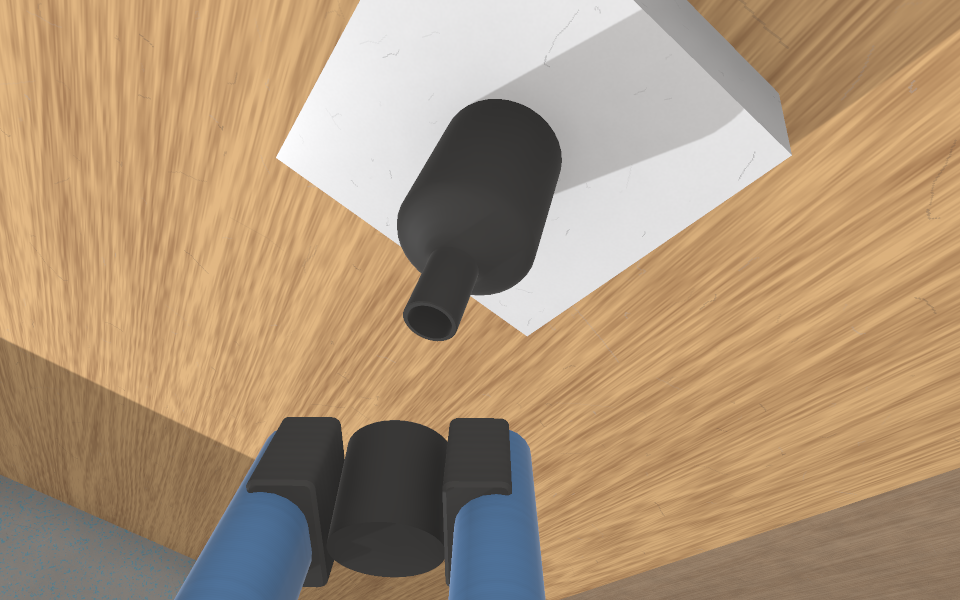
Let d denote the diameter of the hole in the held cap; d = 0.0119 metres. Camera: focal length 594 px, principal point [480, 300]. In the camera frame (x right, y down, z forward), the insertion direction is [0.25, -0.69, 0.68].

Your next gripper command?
Tilt the held cap's tail end 12° left and 7° farther from the camera, pivoting on its leading end. Move the held cap 4 mm left and 1 mm farther from the camera. Then slide it straight on.
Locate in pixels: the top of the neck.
[429, 322]
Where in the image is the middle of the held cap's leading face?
[400, 450]
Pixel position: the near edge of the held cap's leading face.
[411, 420]
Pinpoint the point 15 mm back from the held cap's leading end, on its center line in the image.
[387, 546]
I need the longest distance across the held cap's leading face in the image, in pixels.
104 px
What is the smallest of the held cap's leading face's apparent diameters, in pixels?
59 px
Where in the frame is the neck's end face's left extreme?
[403, 311]
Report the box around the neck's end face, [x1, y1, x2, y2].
[402, 301, 457, 342]
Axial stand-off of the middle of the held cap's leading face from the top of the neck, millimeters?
27 mm
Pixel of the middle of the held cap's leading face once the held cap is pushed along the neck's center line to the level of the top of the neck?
[449, 325]
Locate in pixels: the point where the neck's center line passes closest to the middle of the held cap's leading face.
[376, 445]
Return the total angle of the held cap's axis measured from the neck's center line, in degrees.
14°
